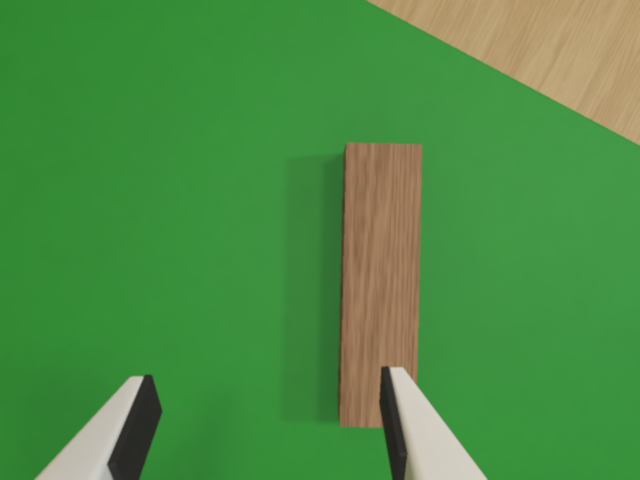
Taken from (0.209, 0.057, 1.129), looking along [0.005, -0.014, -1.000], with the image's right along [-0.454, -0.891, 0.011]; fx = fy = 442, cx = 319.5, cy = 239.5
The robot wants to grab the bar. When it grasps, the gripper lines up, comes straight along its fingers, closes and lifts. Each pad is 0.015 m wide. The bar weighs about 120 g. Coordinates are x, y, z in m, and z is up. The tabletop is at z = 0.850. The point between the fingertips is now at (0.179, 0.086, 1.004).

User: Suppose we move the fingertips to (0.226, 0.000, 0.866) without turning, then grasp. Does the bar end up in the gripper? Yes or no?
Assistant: Yes
